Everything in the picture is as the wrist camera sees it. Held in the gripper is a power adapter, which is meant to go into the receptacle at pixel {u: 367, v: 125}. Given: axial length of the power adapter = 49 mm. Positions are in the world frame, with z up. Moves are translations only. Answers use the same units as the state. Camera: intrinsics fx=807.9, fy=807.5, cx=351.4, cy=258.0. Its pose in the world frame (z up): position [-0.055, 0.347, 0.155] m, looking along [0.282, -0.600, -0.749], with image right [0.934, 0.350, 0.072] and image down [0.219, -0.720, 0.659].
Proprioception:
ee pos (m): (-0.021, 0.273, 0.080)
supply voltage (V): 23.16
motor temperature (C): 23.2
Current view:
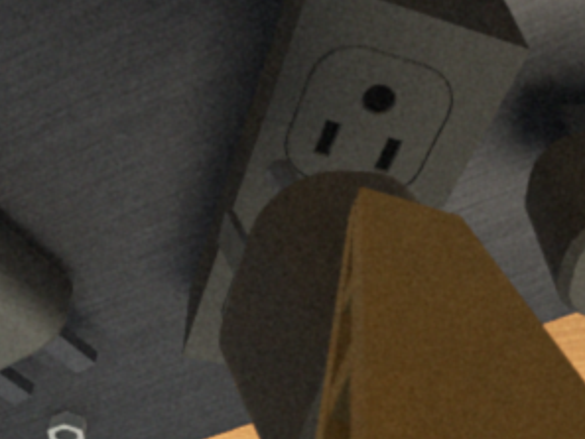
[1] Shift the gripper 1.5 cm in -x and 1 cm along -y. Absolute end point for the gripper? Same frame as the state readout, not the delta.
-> (-0.036, 0.263, 0.080)
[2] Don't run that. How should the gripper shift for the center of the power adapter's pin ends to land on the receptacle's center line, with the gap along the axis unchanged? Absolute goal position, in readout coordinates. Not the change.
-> (-0.003, 0.278, 0.080)
